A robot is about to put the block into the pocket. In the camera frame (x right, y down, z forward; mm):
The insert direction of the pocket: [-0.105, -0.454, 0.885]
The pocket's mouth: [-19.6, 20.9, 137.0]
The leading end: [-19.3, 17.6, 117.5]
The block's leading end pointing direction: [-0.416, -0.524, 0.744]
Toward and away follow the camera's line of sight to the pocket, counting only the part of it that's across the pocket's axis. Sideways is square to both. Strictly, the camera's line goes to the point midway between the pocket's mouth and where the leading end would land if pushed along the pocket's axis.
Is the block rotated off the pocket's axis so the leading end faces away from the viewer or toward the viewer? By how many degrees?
toward, 5 degrees
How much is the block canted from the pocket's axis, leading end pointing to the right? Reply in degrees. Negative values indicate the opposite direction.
-19
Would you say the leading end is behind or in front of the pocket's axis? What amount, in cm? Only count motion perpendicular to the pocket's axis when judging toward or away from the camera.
in front, 1.2 cm
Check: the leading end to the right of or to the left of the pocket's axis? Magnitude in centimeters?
left, 0.3 cm
